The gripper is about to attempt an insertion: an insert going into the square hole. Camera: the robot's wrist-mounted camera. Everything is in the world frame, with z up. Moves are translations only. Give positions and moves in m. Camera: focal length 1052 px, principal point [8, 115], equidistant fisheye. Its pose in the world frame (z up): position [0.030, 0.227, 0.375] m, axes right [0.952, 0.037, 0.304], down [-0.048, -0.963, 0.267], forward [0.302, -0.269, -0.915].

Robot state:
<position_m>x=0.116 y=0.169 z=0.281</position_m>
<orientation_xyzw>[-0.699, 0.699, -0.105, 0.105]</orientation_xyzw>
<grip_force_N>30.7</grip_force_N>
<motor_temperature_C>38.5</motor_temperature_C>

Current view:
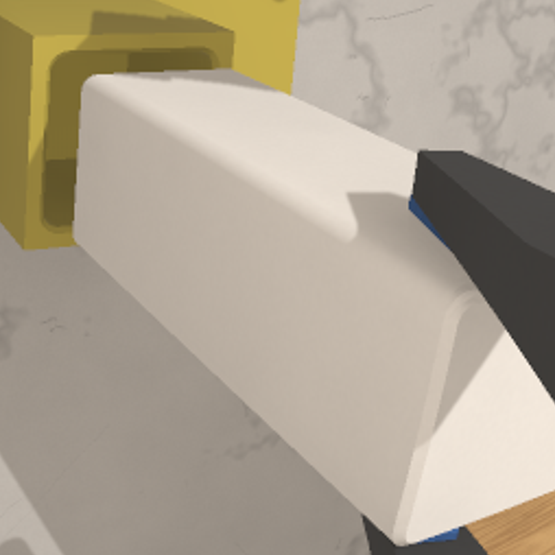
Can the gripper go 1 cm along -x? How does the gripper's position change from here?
x=-0.010 y=0.000 z=0.000
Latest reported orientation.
[-0.699, 0.699, -0.105, 0.105]
